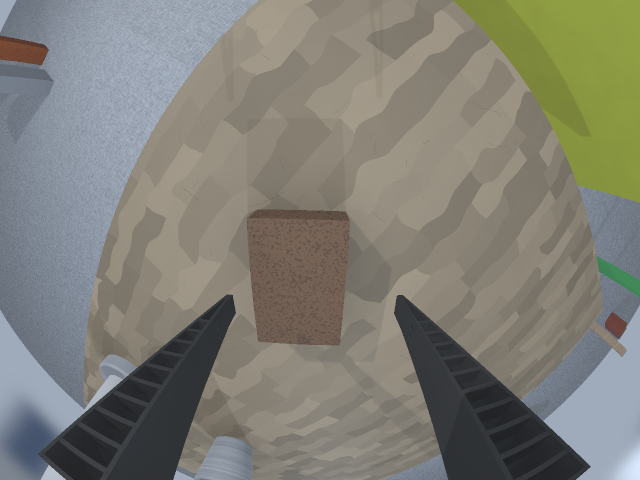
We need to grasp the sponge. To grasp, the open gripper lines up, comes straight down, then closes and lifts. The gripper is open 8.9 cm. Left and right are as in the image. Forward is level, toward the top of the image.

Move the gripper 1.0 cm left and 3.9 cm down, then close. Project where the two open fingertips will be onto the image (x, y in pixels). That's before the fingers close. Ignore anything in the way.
(238, 273) and (366, 274)

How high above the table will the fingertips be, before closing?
1.3 cm

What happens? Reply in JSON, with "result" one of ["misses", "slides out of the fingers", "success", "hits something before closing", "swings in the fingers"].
{"result": "success"}
